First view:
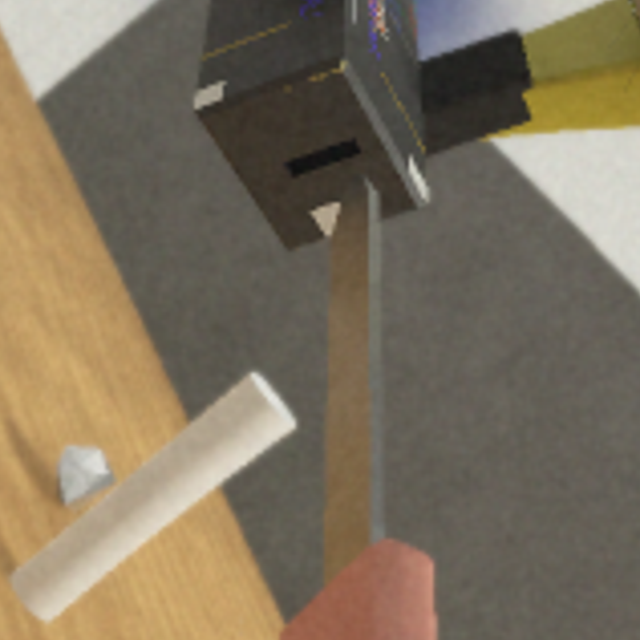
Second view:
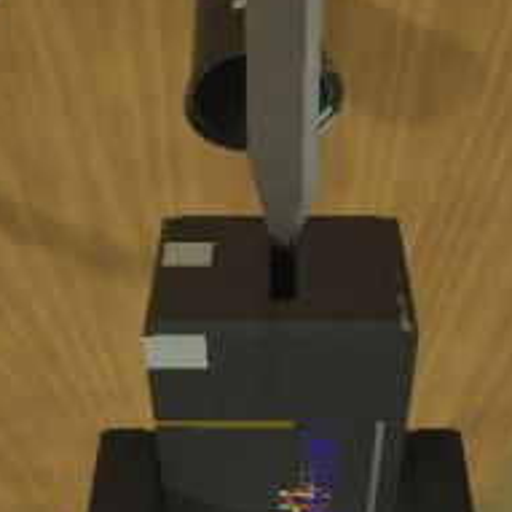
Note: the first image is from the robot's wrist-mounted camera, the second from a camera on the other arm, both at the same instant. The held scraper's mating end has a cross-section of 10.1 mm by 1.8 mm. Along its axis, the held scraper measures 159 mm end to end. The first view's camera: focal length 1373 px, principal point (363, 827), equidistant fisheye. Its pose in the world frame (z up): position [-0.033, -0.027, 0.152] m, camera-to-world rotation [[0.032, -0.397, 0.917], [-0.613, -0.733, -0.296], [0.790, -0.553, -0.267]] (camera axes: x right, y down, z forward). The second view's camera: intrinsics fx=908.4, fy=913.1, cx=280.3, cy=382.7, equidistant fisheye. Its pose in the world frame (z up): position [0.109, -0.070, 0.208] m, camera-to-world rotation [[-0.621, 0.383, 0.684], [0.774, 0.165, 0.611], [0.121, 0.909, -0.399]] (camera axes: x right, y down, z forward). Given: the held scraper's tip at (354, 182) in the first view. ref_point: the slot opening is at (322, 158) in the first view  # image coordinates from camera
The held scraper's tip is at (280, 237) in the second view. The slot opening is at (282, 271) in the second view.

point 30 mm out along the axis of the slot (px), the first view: (319, 289)
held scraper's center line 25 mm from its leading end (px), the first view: (354, 296)
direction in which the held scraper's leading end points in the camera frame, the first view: [0.00, -0.90, 0.43]
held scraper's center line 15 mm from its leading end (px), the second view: (281, 115)
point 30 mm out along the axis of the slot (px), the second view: (283, 37)
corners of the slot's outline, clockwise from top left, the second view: (269, 243), (295, 243), (296, 300), (269, 300)
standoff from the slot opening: 8.5 mm
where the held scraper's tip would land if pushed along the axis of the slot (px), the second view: (280, 297)
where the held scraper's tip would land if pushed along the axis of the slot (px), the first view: (354, 148)
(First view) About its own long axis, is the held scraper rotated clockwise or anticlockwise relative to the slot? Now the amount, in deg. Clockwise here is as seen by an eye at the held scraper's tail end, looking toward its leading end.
anticlockwise, 35 degrees
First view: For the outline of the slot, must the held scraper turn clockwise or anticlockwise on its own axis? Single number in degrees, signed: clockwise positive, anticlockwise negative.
35
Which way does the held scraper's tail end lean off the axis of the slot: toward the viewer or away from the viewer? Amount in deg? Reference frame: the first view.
0 degrees
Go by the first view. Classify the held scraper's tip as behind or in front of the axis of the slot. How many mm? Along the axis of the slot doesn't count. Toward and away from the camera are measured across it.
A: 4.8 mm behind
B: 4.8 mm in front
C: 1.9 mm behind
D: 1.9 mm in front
D
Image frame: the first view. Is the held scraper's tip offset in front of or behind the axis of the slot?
in front
